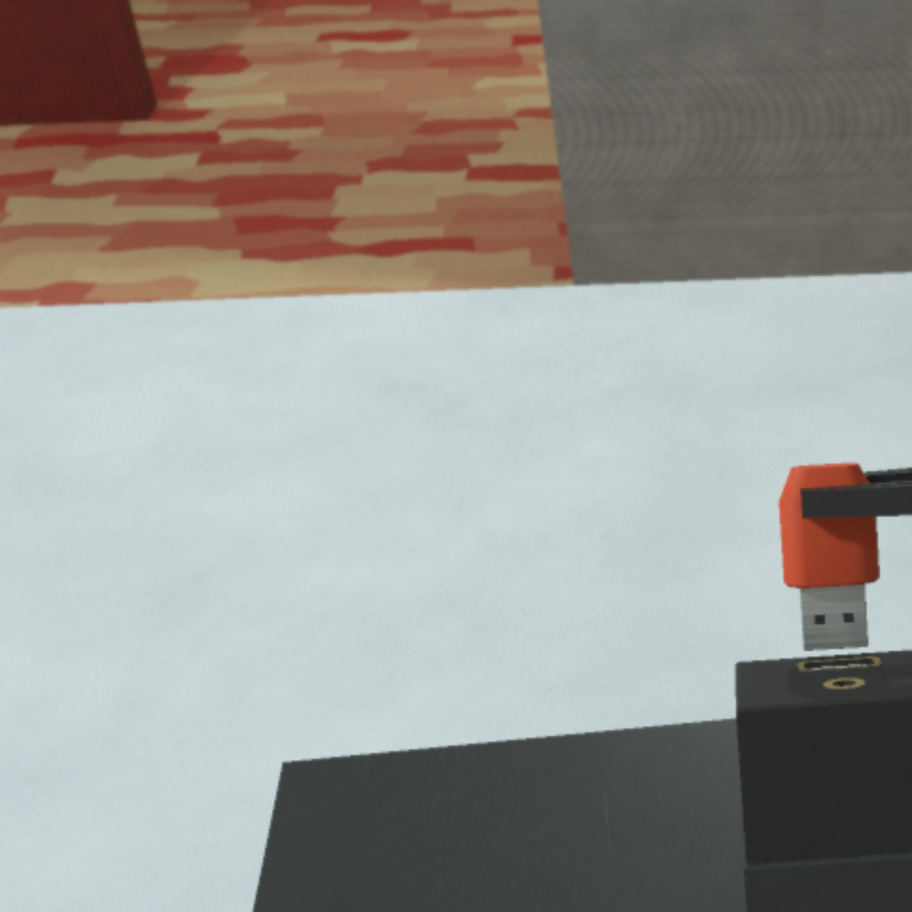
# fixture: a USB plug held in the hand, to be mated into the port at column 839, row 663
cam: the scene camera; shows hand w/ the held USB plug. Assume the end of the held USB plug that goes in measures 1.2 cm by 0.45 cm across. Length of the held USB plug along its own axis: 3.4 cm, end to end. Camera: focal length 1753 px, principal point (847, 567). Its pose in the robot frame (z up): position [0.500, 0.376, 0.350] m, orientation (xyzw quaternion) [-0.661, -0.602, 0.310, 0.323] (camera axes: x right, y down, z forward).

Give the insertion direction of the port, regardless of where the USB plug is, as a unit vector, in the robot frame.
[0.44, 0.00, -0.90]

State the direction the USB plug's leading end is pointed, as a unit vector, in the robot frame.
[0.47, 0.00, -0.88]

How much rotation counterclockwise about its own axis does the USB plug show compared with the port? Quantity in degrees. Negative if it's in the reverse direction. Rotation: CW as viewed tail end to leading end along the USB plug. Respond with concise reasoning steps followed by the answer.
Across its leading end, its midline runs from (803, 648) to (868, 644)
Matched to the port, that would run from (803, 649) to (868, 644)
So it's rolled about 2° clockwise
Answer: -2

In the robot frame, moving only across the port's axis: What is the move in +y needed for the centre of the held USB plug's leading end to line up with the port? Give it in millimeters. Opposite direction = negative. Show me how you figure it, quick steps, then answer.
Move right ≈ 0.4 mm, along [0.04, 1.00, 0.02]
Move away from the camera ≈ -6.6 mm, along [-0.89, 0.05, -0.44]
y: 0.4 × 1.0 + -6.6 × 0.05 = 0.1 mm
Answer: +0.1

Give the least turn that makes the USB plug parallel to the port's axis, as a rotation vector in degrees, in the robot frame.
[0, 2, 0]

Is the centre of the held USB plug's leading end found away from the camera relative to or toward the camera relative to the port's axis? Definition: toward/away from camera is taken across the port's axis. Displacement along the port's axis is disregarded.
Away

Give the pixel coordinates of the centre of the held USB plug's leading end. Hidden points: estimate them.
(835, 646)

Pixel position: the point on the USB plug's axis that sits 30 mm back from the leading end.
(826, 485)

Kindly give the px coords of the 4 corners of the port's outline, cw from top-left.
(803, 663), (872, 658), (874, 664), (804, 669)

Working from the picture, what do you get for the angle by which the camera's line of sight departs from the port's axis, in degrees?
76°

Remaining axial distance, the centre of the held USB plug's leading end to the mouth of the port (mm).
1.7 mm

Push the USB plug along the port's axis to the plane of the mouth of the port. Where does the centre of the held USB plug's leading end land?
(836, 655)

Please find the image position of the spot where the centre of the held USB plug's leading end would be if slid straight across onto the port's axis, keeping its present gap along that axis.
(838, 654)
